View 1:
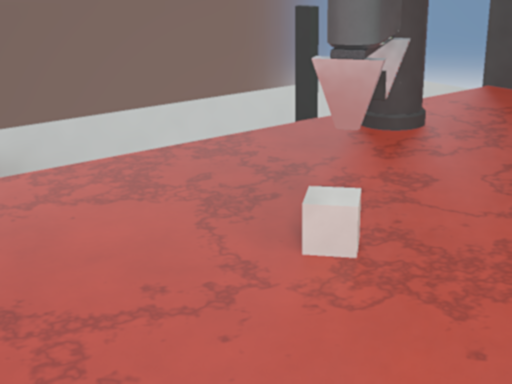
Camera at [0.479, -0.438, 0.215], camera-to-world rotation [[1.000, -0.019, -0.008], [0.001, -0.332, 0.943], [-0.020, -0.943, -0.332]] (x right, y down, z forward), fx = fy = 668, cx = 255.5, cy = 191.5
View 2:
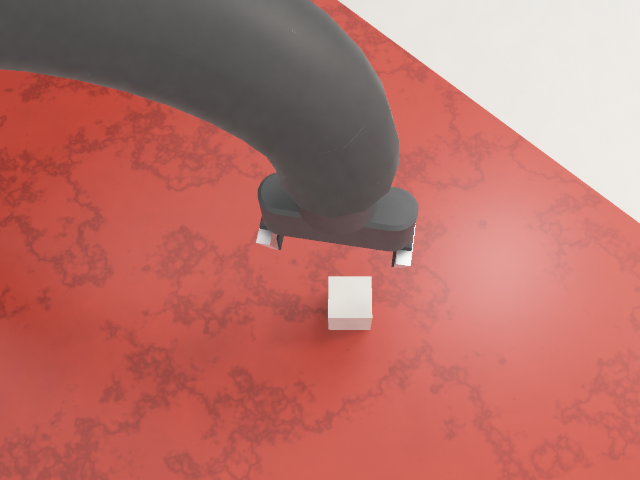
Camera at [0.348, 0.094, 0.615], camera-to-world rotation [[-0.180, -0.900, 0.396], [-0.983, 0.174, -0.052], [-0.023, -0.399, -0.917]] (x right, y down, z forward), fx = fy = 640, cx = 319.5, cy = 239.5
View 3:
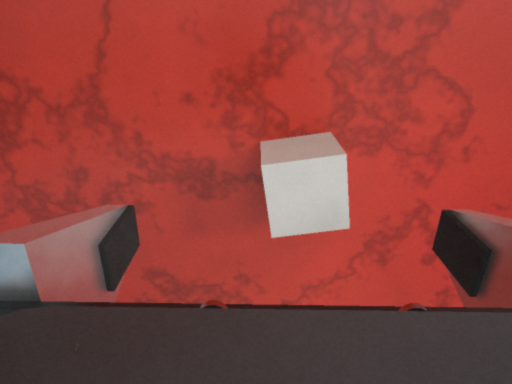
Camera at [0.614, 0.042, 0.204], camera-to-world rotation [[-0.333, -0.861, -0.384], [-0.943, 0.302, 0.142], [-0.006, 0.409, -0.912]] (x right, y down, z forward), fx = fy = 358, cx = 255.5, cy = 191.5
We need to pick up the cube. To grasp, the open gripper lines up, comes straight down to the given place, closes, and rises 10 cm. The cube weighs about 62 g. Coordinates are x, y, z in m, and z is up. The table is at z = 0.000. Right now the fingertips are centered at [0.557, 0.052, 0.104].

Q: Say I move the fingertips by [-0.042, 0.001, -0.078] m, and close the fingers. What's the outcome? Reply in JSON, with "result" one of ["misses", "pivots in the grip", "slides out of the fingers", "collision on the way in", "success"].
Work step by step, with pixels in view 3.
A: Open fingertips: [211, 218] and [381, 221]
Their height above the table: 0.026 m
Way in: clear.
The fingers overlap it by 0.015 m from their tips.
Width at the pads: 0.041 m
Once gripped, the pads press on it head-on.
Weight: about 62 g
Center of mass: [302, 182], 0.019 m horizontally from the middle of where it's gripped
The pads can hold that.
Answer: {"result": "success"}
